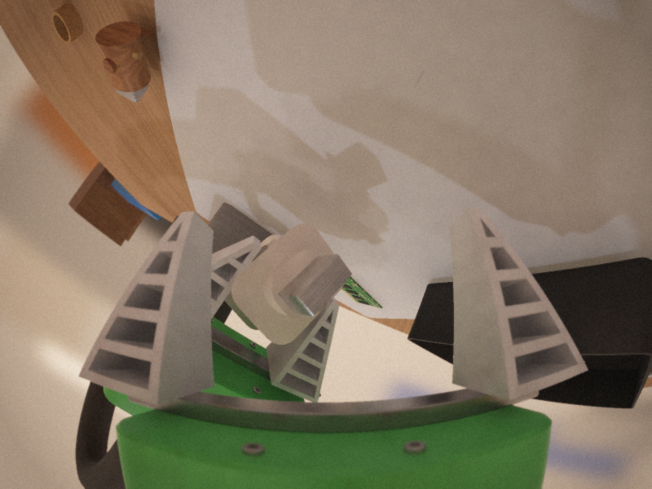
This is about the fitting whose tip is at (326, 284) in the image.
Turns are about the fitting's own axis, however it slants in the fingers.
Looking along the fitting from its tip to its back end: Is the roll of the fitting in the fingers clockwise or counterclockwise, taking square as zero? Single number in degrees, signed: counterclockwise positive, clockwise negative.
-15
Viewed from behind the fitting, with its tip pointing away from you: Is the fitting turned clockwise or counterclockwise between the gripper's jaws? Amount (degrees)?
counterclockwise, 15 degrees
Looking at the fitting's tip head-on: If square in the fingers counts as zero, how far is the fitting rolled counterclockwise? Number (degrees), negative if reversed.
-15
